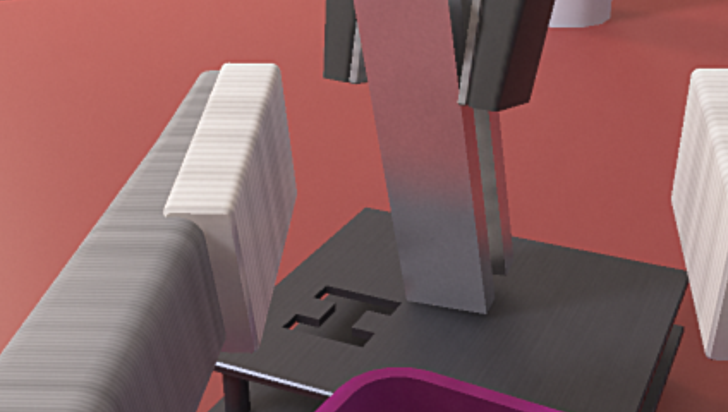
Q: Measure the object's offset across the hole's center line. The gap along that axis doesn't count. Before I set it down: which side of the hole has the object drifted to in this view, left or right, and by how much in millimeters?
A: Right, 24.9 millimeters
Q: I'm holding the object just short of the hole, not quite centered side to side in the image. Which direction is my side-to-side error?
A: Rightward.
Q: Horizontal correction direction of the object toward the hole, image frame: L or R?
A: L
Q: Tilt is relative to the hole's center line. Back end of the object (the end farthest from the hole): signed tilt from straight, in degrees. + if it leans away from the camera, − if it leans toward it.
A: -9°
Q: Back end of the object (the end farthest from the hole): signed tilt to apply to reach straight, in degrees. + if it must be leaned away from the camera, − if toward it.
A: 9°
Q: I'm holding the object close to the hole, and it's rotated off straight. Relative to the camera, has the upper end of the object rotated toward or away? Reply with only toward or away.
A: toward
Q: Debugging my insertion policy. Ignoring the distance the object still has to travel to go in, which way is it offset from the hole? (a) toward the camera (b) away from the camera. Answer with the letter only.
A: b
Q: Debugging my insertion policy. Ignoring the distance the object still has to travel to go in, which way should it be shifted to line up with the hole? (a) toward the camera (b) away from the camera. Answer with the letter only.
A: a
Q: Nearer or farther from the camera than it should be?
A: farther
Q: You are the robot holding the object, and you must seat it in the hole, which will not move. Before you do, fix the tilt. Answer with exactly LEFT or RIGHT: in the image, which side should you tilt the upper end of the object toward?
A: RIGHT
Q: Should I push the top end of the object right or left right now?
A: Right
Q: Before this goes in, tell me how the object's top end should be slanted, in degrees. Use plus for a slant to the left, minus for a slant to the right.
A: -8°
